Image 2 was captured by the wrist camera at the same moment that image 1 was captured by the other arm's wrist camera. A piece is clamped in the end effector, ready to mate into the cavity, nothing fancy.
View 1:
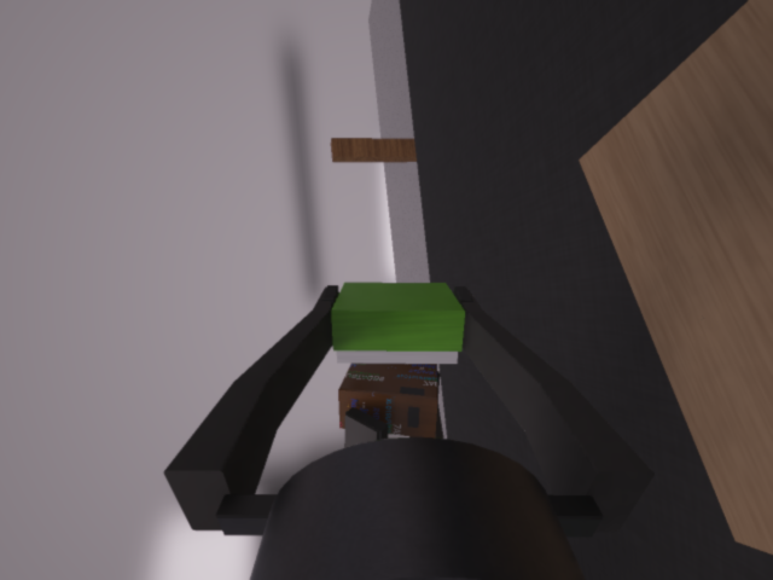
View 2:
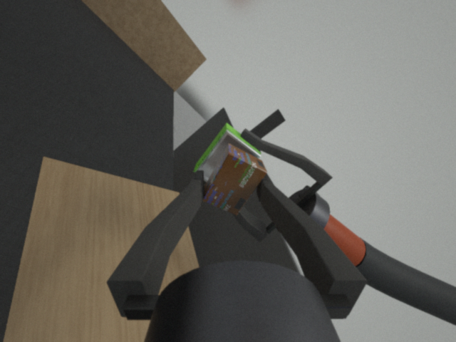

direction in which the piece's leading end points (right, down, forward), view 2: [-0.01, -0.44, 0.90]
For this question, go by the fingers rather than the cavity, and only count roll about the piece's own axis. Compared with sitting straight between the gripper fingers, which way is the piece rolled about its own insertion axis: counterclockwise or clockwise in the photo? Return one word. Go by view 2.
clockwise
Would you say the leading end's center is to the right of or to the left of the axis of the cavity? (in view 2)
right
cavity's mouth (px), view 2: (226, 165)
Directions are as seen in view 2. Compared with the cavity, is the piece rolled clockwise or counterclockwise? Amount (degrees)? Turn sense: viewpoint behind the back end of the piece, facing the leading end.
counterclockwise, 8.7 degrees
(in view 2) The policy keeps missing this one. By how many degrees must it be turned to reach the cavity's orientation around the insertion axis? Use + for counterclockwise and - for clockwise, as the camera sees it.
-8.7°
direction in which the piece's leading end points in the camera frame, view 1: [0.01, -0.95, -0.30]
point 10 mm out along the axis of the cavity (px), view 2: (226, 169)
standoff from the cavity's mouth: 18.3 mm
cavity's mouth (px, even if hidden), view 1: (395, 343)
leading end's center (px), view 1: (391, 374)
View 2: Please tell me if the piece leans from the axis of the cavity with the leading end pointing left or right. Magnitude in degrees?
0.0 degrees
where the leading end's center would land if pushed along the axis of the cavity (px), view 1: (391, 347)
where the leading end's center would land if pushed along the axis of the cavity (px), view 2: (231, 166)
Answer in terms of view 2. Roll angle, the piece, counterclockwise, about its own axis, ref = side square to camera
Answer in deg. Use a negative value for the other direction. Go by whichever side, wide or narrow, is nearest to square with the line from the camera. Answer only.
-33.0
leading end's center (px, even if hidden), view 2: (232, 173)
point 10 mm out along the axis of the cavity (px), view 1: (395, 357)
